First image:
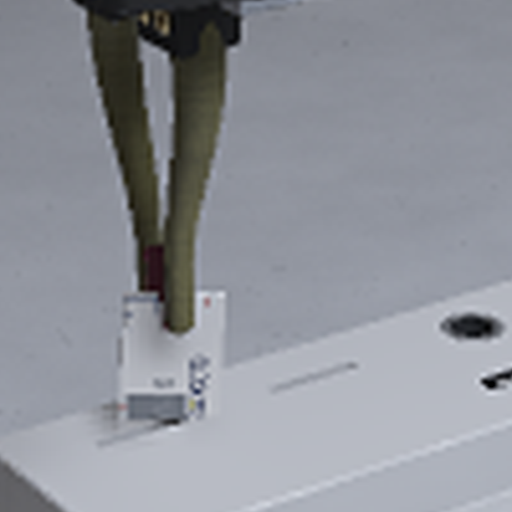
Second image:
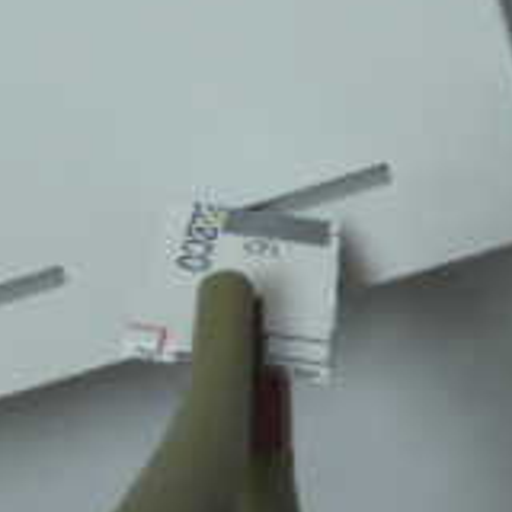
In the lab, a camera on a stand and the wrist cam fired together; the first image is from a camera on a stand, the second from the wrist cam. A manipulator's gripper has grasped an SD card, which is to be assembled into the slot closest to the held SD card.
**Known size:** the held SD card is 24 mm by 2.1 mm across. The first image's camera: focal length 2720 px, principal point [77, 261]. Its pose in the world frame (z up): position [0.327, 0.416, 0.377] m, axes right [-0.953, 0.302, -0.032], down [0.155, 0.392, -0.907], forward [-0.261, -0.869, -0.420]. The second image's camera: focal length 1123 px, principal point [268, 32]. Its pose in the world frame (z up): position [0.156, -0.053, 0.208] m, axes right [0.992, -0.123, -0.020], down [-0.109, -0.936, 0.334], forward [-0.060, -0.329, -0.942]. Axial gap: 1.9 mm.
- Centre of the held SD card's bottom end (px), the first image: [169, 417]
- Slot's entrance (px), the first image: [141, 431]
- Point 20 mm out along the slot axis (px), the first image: [139, 356]
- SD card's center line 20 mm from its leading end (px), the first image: [172, 340]
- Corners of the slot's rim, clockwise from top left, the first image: [92, 442], [182, 414], [189, 419], [99, 448]
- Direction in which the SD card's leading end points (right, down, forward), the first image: [-0.03, 0.93, 0.37]
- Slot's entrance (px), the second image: [304, 199]
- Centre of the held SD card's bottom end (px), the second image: [254, 216]
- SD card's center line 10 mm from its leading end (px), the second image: [246, 256]
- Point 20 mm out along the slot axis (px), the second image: [306, 275]
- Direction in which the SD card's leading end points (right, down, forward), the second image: [0.09, -0.37, 0.93]
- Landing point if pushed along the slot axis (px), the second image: [254, 210]
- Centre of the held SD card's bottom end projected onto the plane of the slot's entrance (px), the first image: [169, 424]

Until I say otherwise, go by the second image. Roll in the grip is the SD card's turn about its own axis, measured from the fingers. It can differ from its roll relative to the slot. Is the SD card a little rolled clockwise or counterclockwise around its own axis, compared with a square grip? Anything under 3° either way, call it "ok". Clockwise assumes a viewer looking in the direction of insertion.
Clockwise

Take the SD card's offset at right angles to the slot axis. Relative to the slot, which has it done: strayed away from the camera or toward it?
away

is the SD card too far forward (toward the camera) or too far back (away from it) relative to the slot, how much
too far back, 2.0 mm

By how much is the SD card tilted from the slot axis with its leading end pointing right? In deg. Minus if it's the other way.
+3.9

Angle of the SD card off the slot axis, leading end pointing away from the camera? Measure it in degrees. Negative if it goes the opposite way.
-2.2

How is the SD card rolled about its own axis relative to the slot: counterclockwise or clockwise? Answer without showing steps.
Clockwise

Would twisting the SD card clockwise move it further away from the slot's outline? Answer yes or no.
Yes

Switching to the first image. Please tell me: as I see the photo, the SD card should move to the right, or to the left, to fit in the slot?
To the left

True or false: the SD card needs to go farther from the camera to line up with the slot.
False
